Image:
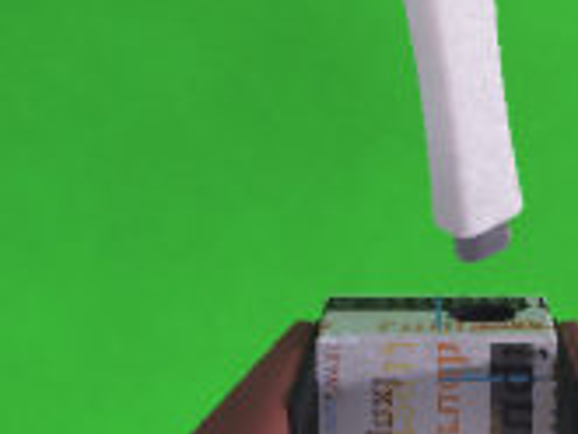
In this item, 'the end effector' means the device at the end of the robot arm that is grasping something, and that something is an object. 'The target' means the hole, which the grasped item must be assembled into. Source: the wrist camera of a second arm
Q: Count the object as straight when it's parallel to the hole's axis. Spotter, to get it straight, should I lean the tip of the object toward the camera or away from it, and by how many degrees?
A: Toward the camera, 13.9°

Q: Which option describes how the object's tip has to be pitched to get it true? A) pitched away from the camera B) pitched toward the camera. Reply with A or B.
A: B

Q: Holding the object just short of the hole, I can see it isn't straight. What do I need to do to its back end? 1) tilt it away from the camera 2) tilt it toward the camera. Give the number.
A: 1

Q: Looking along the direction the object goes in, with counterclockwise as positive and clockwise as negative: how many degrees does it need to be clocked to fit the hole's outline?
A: -36.0°

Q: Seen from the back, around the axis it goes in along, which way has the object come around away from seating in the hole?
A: Counterclockwise

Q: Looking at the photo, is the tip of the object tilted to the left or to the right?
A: To the right.

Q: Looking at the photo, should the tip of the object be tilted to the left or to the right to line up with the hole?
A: To the left.
